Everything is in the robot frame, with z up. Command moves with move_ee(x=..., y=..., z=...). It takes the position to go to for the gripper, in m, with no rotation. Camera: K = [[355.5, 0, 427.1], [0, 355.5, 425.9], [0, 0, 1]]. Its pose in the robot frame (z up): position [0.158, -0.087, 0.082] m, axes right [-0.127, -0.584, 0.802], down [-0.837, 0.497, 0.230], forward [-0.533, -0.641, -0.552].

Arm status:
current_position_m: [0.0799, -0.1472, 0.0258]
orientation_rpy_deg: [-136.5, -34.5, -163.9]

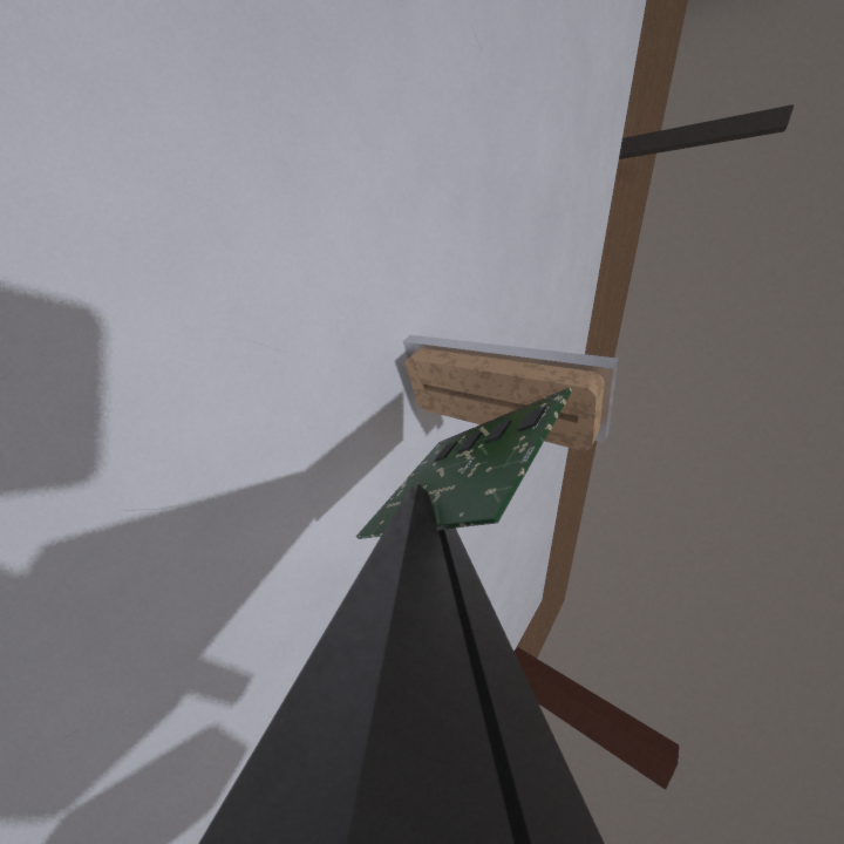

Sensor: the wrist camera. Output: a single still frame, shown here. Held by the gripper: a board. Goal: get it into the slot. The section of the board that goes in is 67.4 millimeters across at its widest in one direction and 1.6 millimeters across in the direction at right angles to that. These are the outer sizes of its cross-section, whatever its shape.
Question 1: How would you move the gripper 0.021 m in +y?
move_ee(x=0.0799, y=-0.1262, z=0.0258)

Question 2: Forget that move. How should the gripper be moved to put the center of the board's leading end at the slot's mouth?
move_ee(x=0.0829, y=-0.1560, z=0.0198)

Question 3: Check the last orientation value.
[-136.5, -34.5, -163.9]
